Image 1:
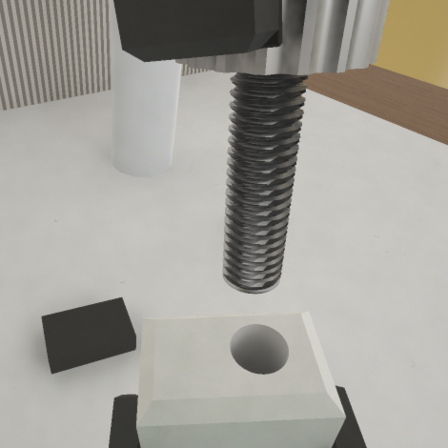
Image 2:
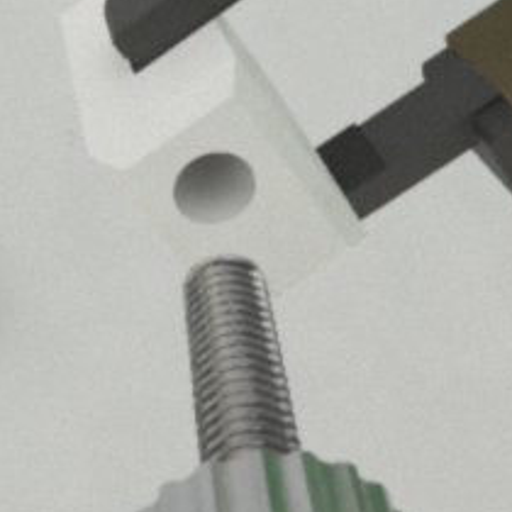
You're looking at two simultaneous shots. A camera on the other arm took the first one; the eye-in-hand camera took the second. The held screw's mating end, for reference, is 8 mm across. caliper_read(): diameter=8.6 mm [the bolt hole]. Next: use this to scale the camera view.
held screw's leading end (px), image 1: (251,276)
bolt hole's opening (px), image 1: (259,347)
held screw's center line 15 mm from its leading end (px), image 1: (260,173)
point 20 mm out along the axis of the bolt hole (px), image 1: (275,246)
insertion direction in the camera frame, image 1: [0.03, 0.78, 0.63]
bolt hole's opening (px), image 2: (214,188)
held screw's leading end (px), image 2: (224,285)
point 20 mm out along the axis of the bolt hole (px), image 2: (264,310)
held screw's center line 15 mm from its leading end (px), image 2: (243,409)
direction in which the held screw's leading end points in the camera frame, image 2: [-0.02, -0.49, 0.87]
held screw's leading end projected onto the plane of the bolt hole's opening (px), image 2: (198,216)
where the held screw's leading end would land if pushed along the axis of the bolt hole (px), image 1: (244,330)
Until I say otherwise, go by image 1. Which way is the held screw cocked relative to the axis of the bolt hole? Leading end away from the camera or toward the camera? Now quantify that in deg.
toward, 7.6 degrees
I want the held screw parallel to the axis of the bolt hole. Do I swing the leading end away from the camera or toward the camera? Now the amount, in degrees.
away, 7.6 degrees
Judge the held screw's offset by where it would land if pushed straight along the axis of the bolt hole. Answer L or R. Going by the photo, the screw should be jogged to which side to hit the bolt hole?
R
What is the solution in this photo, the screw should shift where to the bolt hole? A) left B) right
B
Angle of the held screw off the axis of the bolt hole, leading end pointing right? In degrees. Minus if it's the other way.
1.3
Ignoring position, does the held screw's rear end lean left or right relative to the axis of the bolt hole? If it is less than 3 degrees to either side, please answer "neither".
neither
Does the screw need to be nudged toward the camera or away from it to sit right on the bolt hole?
Toward it
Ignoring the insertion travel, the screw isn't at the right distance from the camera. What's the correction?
Bring it closer to the camera.
